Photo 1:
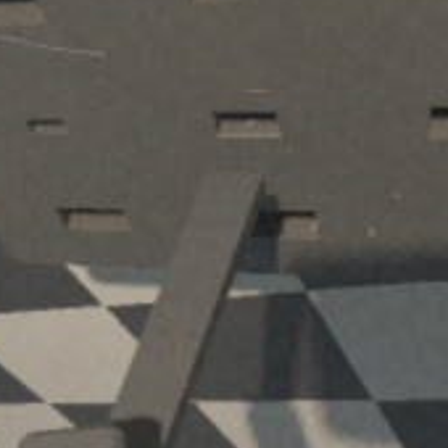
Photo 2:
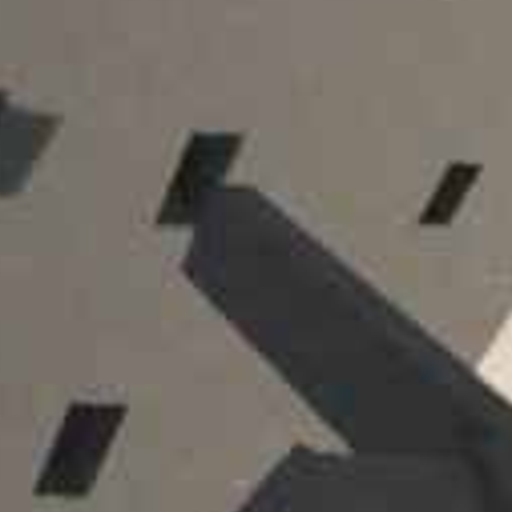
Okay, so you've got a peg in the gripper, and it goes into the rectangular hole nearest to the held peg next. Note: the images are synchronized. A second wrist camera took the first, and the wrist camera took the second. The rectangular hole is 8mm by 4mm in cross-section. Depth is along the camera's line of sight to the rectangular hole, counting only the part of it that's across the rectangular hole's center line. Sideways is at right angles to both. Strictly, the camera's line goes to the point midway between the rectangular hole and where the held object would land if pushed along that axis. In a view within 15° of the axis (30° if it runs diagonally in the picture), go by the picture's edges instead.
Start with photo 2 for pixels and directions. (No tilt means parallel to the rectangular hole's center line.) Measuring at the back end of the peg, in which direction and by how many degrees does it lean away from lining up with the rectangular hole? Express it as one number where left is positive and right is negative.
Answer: -5°

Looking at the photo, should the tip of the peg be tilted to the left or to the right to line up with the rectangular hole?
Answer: To the right.

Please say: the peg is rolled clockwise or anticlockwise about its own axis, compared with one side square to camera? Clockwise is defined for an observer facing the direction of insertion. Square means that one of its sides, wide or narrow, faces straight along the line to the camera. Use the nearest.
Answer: anticlockwise

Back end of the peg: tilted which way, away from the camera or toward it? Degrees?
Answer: Toward the camera, 5°

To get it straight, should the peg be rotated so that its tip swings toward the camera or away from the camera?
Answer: Toward the camera

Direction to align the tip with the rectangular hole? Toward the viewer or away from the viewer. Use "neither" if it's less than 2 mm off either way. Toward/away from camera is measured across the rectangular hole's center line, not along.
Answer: neither

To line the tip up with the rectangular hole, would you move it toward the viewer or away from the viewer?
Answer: away
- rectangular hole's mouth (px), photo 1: [246, 124]
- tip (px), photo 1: [237, 179]
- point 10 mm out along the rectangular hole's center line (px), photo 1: [231, 187]
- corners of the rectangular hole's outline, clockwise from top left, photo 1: [212, 114], [275, 113], [279, 135], [218, 135]
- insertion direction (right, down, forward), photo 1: [0.22, -0.86, 0.47]
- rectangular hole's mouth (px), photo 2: [196, 182]
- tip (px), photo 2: [214, 228]
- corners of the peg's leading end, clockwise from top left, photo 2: [212, 183], [250, 185], [216, 272], [179, 270]
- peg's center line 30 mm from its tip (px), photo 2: [415, 417]
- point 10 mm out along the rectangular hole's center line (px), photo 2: [242, 244]
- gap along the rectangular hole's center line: 8 mm
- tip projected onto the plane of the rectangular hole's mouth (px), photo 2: [180, 181]
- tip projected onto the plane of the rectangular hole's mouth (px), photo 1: [248, 131]

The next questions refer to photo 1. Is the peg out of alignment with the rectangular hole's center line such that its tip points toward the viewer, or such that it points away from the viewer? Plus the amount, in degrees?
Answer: toward, 3°

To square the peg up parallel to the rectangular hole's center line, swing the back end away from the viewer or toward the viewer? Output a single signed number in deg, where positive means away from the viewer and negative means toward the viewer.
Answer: -3
